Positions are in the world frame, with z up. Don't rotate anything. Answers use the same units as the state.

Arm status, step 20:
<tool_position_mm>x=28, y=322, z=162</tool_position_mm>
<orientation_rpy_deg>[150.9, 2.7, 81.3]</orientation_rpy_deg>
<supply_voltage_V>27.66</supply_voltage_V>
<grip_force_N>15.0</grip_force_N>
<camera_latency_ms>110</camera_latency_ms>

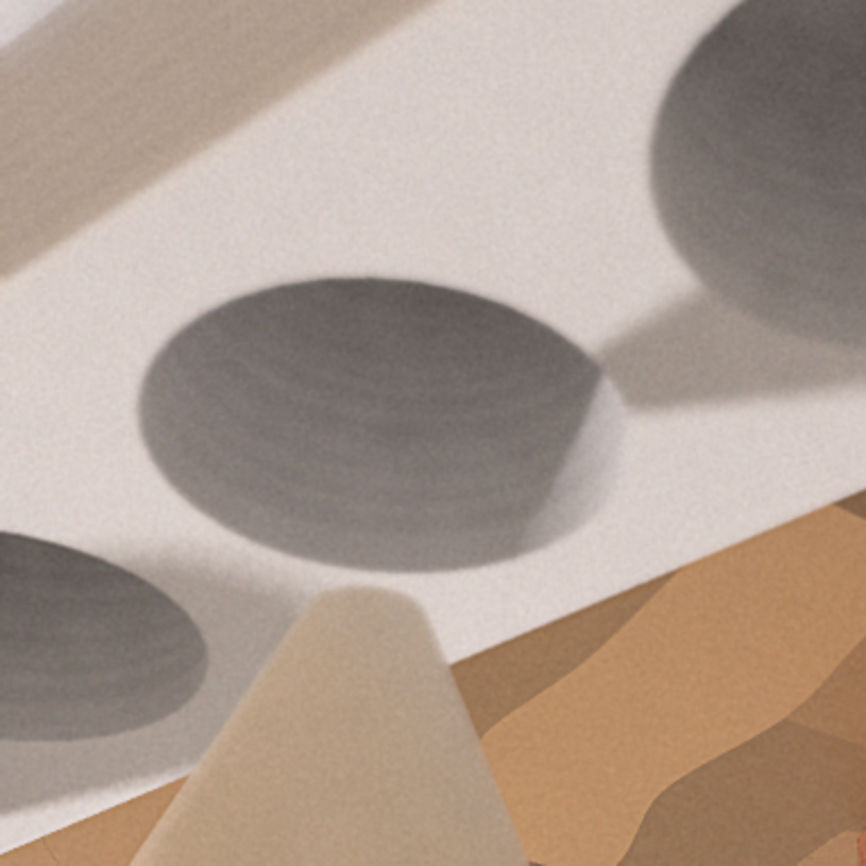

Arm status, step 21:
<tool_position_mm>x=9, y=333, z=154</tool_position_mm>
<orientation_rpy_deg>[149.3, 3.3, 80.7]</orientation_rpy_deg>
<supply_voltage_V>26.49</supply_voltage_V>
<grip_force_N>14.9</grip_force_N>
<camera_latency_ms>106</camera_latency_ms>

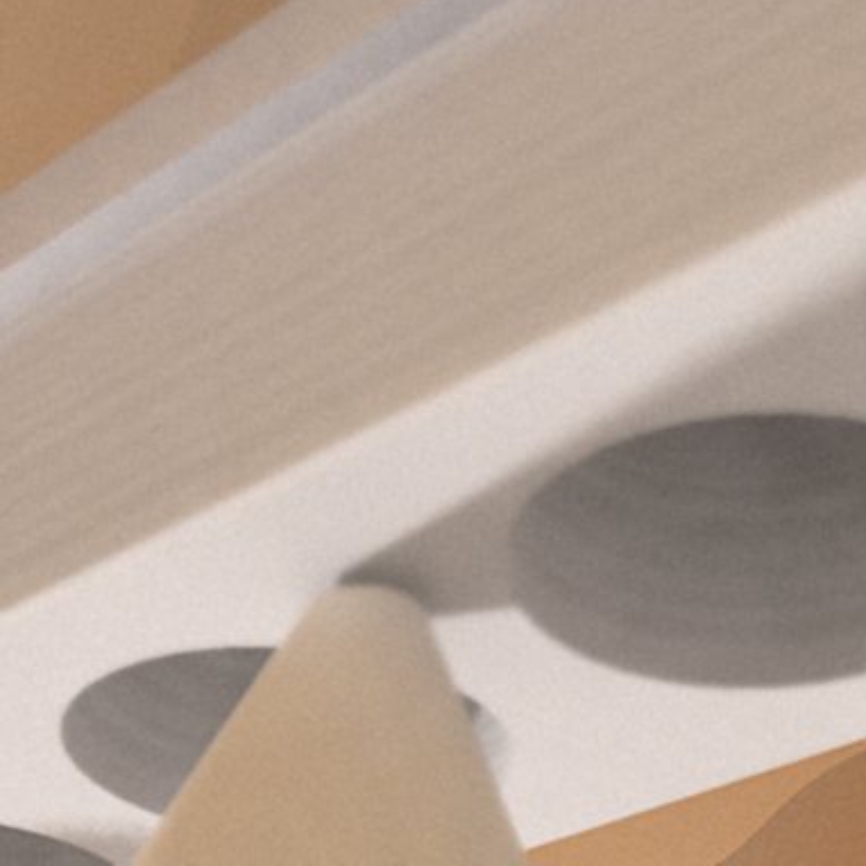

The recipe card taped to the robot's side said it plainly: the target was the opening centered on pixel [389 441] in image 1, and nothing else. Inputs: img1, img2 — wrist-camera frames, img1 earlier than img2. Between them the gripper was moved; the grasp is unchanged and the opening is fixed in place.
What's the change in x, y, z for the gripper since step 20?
x=-19, y=11, z=-8
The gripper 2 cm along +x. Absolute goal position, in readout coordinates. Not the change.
x=29, y=333, z=154
